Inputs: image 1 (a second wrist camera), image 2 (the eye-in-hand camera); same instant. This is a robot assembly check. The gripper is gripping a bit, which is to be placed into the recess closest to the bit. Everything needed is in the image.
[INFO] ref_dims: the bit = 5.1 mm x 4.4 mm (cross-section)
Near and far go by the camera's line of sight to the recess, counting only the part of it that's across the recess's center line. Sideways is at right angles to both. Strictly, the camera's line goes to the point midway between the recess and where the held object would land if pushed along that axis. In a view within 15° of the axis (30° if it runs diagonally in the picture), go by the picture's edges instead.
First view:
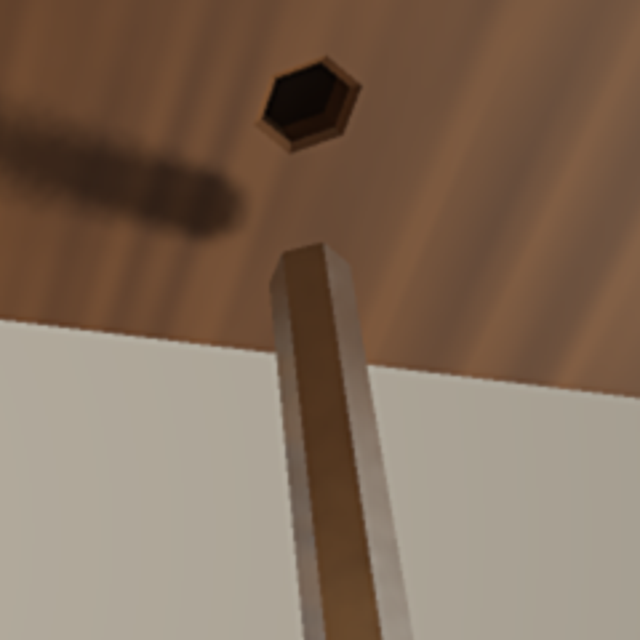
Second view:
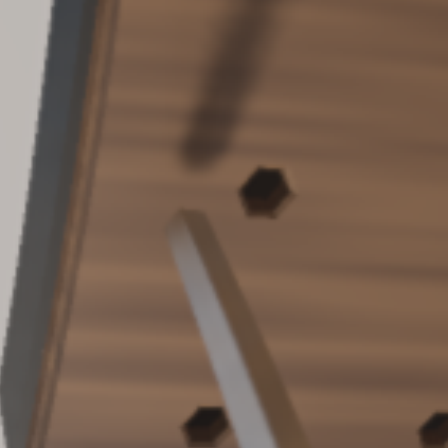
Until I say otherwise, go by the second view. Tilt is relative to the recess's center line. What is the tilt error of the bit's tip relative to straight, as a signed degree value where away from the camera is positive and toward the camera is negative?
+10°

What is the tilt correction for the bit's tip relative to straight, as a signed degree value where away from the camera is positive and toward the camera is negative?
-10°

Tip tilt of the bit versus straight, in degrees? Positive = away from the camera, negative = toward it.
+10°

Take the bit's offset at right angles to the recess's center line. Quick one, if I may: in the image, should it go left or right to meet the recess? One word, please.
right

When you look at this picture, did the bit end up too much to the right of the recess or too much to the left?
left

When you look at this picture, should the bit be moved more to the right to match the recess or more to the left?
right
